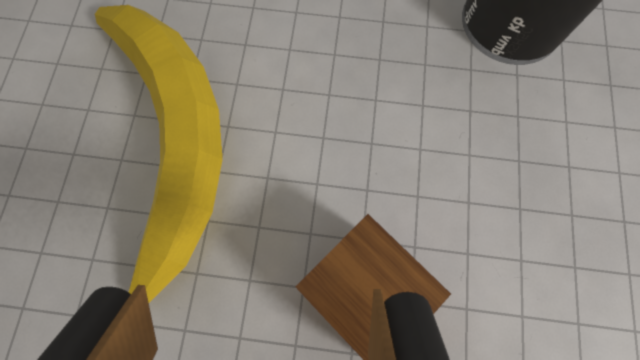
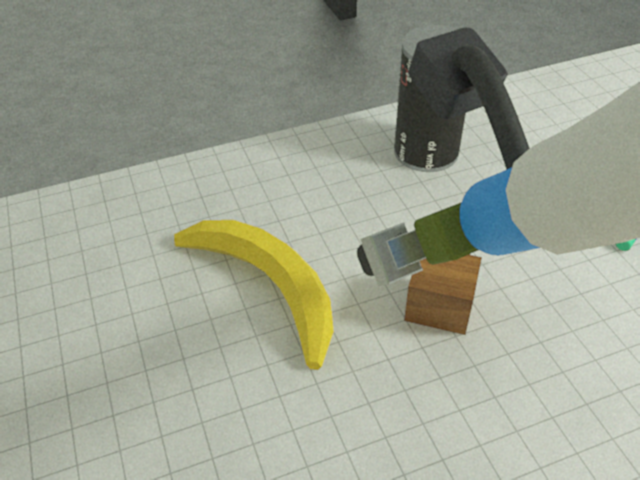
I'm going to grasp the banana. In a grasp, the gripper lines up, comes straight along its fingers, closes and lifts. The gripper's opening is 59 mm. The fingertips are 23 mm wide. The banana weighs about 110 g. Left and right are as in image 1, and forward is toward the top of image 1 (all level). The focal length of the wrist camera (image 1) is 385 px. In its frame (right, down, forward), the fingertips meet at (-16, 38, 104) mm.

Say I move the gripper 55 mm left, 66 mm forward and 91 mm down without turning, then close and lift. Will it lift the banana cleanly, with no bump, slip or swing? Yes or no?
Yes
